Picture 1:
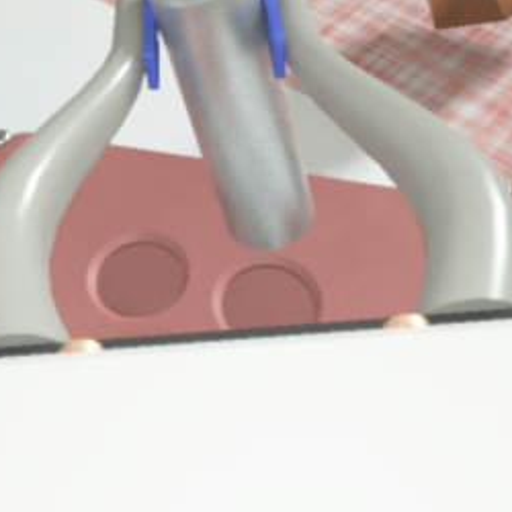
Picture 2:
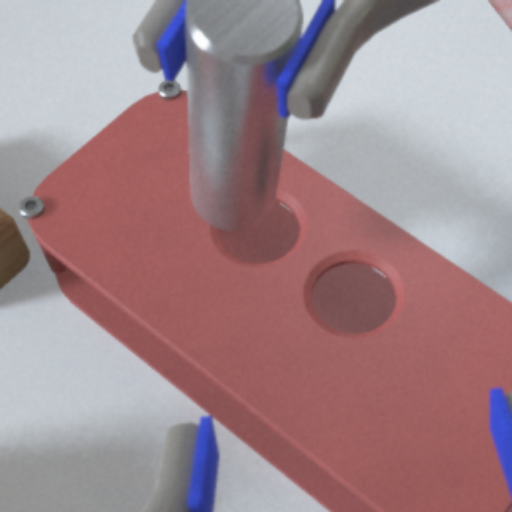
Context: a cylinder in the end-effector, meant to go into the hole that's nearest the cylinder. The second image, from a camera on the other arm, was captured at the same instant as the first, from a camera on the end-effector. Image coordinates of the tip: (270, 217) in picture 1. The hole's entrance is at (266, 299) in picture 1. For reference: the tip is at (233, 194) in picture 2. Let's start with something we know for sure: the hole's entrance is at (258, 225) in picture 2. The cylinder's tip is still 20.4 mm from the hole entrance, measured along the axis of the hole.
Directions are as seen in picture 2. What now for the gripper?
Swing the cylinder's upper end 5.7° to the left and 9.3° further from the camera, pivoting on its tip. Shift the cylinder 5.3 mm to the right and 4.7 mm further from the camera. Then slide it straight in.
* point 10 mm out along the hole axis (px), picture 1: (265, 272)
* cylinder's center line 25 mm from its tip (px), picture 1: (244, 133)
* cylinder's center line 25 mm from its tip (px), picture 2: (236, 137)
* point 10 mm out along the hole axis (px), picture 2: (256, 202)
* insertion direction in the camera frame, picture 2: [0.01, 0.43, 0.90]
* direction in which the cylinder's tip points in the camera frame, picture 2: [-0.11, 0.29, 0.95]
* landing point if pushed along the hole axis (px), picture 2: (240, 242)
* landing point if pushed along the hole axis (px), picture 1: (273, 273)
